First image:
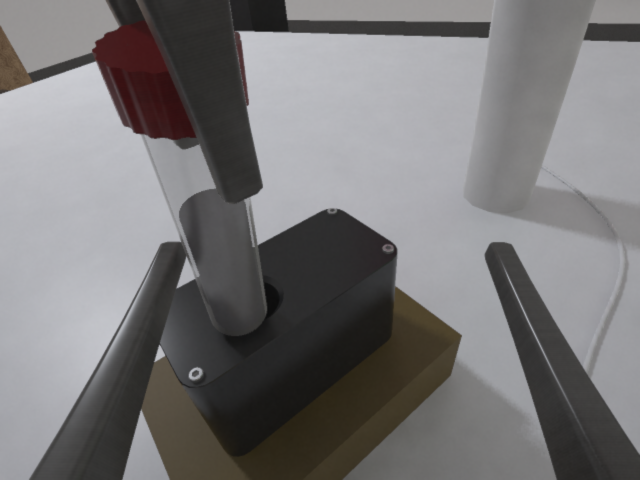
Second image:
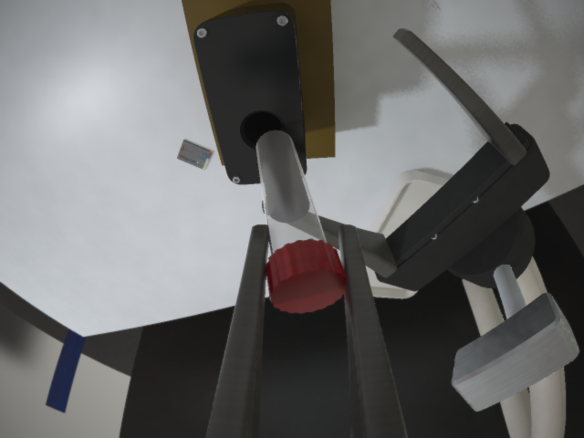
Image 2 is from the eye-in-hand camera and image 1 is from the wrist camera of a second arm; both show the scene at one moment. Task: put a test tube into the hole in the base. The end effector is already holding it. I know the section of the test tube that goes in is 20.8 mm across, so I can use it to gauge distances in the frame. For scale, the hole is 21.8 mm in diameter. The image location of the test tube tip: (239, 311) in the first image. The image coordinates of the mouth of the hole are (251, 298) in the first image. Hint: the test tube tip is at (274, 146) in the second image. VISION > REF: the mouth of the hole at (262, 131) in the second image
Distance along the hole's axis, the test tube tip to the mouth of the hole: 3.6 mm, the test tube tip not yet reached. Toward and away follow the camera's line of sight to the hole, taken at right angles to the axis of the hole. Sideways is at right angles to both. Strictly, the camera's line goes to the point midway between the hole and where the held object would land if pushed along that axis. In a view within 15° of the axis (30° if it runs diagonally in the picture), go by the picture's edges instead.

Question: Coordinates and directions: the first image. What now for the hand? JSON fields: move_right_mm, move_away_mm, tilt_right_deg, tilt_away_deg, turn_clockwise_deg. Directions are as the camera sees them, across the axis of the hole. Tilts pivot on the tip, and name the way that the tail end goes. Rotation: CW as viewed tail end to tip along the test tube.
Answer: {"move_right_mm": 6.1, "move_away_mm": 7.7, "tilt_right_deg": -3, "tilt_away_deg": 10, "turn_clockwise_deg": 0}
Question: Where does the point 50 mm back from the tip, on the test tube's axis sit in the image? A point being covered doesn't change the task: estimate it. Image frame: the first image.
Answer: (214, 216)
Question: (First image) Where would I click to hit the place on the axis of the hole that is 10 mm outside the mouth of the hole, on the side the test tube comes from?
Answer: (246, 281)
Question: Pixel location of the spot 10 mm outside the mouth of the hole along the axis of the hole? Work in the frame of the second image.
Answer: (261, 140)
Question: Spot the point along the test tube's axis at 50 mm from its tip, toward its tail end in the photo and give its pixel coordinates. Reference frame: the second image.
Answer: (288, 203)
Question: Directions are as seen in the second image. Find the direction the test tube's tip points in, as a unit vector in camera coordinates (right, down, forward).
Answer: [-0.16, -0.69, 0.71]
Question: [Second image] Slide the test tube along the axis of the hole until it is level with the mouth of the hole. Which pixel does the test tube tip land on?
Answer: (275, 142)
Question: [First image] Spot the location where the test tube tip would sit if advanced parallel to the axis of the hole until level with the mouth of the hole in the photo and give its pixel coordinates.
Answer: (241, 317)
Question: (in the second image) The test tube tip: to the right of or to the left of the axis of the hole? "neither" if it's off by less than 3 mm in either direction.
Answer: Right
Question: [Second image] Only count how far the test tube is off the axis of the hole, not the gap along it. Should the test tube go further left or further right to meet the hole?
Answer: left
